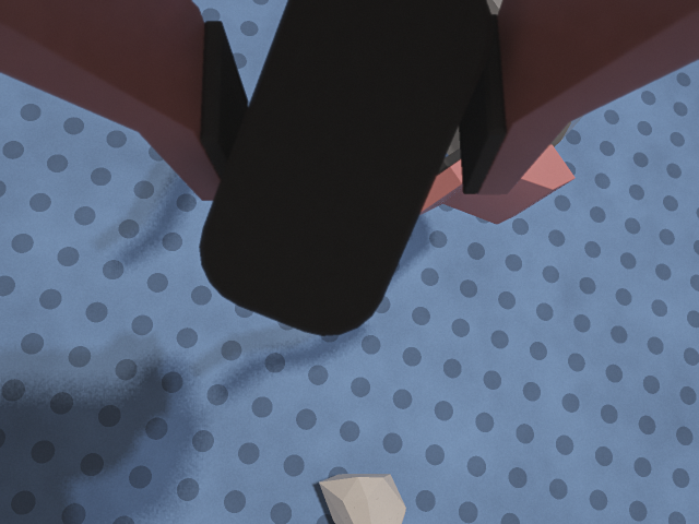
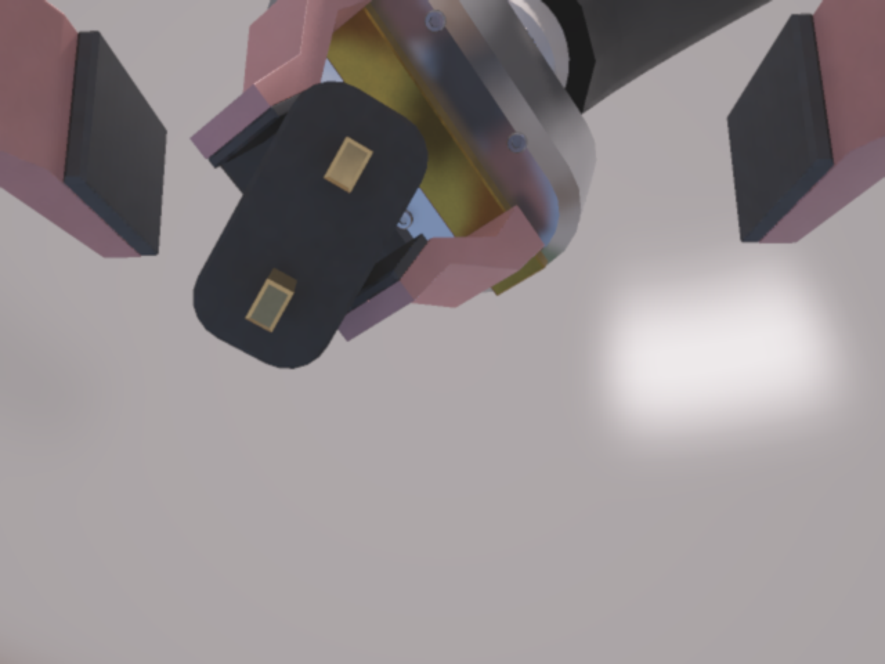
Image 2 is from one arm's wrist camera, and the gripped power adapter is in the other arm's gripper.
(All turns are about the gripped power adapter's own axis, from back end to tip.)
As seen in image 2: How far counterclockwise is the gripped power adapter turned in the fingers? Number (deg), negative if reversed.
24

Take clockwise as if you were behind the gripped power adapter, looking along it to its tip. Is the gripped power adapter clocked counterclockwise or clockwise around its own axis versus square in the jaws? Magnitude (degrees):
clockwise, 24 degrees

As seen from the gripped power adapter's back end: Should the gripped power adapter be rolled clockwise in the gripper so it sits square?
no
